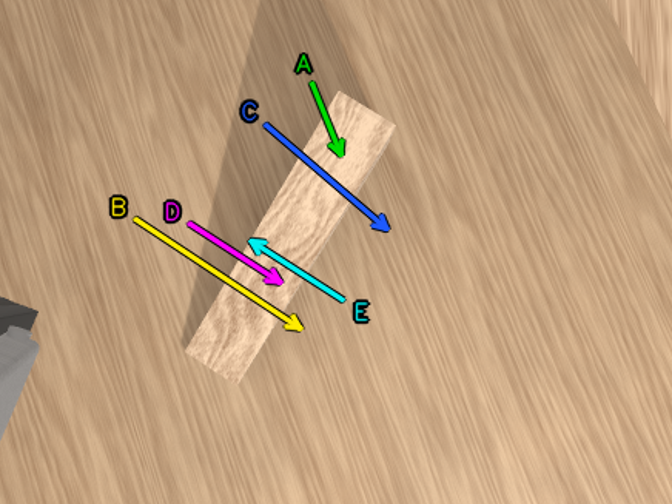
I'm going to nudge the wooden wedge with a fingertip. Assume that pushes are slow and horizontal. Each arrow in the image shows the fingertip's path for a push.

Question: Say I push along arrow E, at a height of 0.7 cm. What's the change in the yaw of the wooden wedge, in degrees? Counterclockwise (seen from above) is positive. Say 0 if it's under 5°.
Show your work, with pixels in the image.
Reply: The push goes from (342, 299) to (251, 241).
In the image, it goes mostly left.
The center of mass is at (310, 208).
The push's line passes below the center of mass.
Pushing left, below the center of mass, turns it clockwise.
Answer: -38
